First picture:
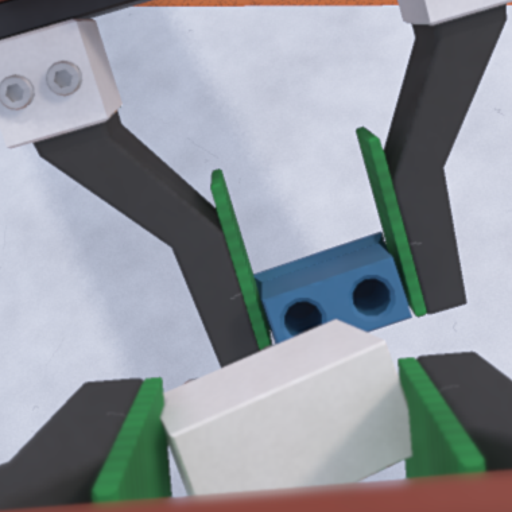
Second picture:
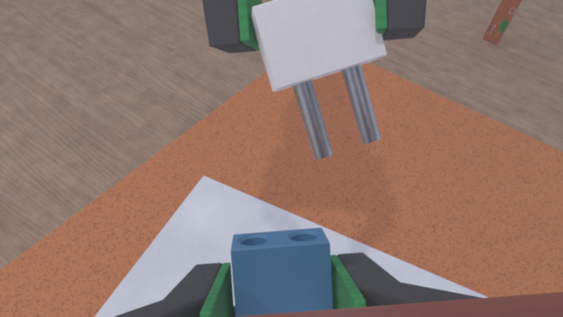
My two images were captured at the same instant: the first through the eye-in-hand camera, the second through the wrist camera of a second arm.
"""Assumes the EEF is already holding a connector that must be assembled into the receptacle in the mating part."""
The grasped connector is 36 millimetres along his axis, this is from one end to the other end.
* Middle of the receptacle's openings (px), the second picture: (279, 237)
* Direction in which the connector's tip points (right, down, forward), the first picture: [-0.24, 0.02, 0.97]
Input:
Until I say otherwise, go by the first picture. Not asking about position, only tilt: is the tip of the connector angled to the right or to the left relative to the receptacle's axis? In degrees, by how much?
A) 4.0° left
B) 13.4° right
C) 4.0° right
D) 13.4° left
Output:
D
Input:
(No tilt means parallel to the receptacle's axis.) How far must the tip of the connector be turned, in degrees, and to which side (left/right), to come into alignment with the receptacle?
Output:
13.4 degrees, right
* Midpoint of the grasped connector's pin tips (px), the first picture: (234, 377)
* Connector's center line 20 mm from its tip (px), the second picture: (323, 66)
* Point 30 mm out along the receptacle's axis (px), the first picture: (356, 353)
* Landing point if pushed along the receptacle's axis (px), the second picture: (350, 231)
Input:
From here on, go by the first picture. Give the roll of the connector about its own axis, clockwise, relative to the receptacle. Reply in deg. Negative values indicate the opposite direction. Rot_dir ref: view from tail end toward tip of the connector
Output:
-1.4
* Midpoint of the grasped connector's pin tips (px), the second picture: (347, 148)
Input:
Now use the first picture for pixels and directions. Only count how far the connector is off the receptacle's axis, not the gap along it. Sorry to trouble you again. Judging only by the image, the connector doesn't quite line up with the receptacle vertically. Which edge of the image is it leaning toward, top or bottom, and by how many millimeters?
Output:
Bottom, 6 mm
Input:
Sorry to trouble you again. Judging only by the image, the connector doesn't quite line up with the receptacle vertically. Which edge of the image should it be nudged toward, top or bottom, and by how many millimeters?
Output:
Top, 6 mm
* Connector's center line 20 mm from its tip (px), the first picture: (267, 409)
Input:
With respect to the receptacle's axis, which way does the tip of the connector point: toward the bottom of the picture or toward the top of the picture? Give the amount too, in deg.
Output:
3.8° down
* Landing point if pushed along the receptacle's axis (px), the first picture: (238, 344)
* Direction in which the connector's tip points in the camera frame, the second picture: [0.30, 0.94, 0.14]
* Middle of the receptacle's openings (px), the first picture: (337, 309)
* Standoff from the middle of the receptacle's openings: 20 mm
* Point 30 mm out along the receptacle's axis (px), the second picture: (271, 112)
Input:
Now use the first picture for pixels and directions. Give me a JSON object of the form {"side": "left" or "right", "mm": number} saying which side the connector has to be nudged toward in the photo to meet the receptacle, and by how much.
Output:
{"side": "right", "mm": 17}
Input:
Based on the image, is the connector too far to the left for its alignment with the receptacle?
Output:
Yes
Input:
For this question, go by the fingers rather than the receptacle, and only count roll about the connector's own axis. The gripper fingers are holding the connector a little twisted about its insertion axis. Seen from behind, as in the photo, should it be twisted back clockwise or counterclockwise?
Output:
Clockwise
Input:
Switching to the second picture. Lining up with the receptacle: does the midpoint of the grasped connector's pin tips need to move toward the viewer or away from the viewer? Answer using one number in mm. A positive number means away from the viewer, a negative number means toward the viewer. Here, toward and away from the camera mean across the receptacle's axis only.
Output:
-3
